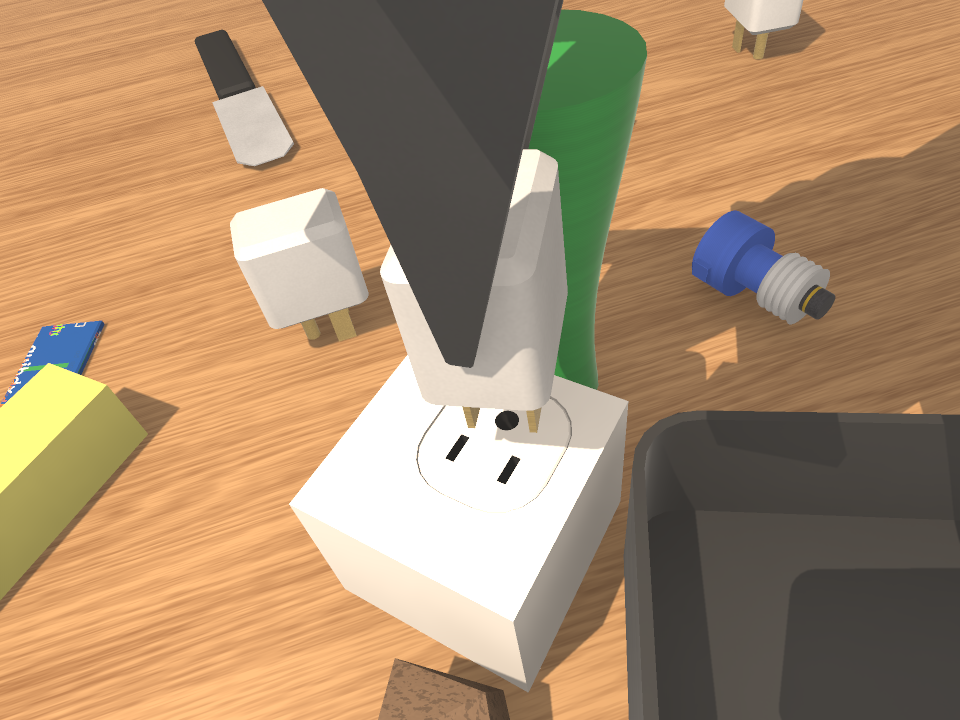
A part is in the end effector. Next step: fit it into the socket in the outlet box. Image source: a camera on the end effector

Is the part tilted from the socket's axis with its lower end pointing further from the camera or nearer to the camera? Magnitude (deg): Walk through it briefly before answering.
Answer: Lower end at [509, 399]
20 mm back along its center line: [496, 332]
If it were straight, that would be at [500, 334]
The difference has a component of 2.5 px further from the camera
At about 3.9 px/mm, that's 2.5 / 3.9 = 0.6 mm
Its rear end leans asin(0.6 / 20) = 2° that way, so its lower end points nearer to the camera
So: 2 degrees nearer
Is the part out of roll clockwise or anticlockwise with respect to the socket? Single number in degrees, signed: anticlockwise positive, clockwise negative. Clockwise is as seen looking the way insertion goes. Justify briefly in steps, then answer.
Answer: Across its lower end, its midline runs from [476, 397] to [543, 401]
Matched to the socket, that would run from [480, 389] to [539, 409]
So it's rolled about 19° anticlockwise
So: +19
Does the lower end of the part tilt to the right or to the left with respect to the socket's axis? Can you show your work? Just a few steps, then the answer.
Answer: Lower end at [509, 399]
20 mm back along its center line: [496, 332]
If it were straight, that would be at [500, 334]
The difference has a component of 3.6 px to the left
At about 5.35 px/mm, that's 3.6 / 5.35 = 0.7 mm
Its rear end leans asin(0.7 / 20) = 2° that way, so its lower end points to the right
So: Right
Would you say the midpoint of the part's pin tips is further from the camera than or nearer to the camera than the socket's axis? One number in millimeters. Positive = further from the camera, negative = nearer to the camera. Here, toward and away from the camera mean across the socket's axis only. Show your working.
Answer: Lower end at [509, 399], socket at [494, 440]
Gap along the axis ≈ 10.4 mm
Pushed straight in, it lands at [513, 427]
Its miss has a component of 9.5 px further from the camera
Scale that way ≈ 3.77 px/mm
Offset = 9.5 / 3.77 = 2.5 mm
So: +2.5
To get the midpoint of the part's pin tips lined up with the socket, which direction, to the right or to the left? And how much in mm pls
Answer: 4.5 mm left
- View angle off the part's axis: 39 degrees
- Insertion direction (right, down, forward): [0.11, 0.65, 0.75]
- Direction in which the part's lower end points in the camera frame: [0.15, 0.67, 0.73]
